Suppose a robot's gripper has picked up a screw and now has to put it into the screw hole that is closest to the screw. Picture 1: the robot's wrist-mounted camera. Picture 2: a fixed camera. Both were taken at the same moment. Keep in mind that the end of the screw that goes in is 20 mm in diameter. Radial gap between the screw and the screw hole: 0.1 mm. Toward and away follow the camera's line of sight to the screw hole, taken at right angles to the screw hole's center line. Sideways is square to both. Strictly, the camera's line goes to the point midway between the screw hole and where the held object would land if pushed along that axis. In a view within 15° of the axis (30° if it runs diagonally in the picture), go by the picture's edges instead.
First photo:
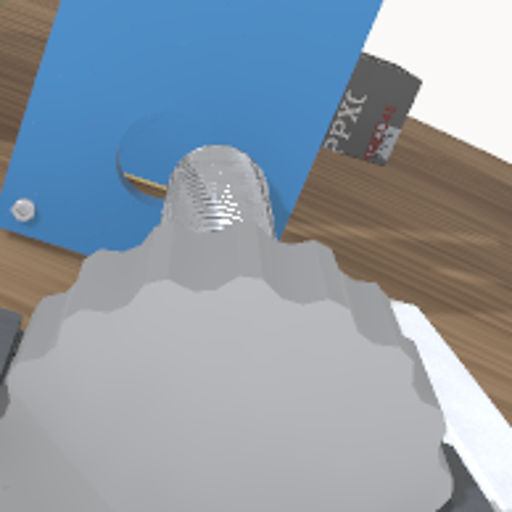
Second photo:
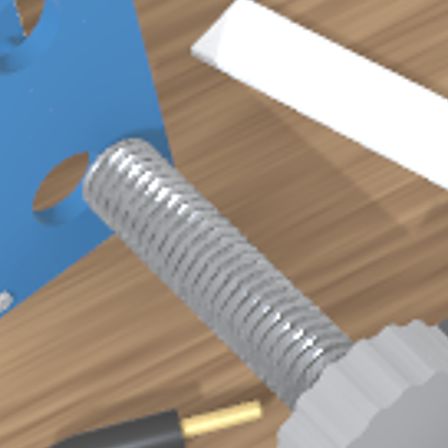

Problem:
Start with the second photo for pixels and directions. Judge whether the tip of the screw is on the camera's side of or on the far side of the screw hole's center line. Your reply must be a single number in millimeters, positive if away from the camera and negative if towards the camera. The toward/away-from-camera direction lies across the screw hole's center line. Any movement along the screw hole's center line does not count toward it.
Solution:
5.2

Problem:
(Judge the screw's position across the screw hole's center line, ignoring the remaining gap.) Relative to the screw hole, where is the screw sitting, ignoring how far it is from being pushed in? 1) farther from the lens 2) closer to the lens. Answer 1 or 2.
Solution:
1

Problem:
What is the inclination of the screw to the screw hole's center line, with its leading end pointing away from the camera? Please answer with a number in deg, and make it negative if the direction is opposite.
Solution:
1.1

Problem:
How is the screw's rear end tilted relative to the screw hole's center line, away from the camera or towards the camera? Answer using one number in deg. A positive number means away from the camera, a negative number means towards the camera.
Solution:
-1.1

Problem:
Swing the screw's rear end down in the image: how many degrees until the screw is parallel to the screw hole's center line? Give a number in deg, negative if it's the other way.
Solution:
-1.3

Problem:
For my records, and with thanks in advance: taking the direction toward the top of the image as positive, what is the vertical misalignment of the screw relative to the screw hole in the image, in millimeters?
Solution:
+10.0 mm

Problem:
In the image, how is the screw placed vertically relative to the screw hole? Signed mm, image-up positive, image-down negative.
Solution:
+10.0 mm
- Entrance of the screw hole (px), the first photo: [167, 160]
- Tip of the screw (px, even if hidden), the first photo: [217, 191]
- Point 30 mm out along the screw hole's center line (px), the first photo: [162, 211]
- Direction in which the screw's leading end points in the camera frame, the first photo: [-0.01, -0.50, 0.87]
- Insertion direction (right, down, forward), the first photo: [-0.03, -0.51, 0.86]
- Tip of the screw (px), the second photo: [116, 172]
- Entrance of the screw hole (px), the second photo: [69, 189]
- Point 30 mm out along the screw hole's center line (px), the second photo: [151, 267]
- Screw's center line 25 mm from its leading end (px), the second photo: [181, 237]
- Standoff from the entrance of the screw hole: 2.4 mm
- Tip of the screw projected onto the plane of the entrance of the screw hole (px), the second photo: [109, 166]
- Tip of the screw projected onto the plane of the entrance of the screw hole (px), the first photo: [216, 187]

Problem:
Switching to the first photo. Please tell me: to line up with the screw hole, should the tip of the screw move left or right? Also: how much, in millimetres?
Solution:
9.9 mm left

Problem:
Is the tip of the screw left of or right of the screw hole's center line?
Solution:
Right
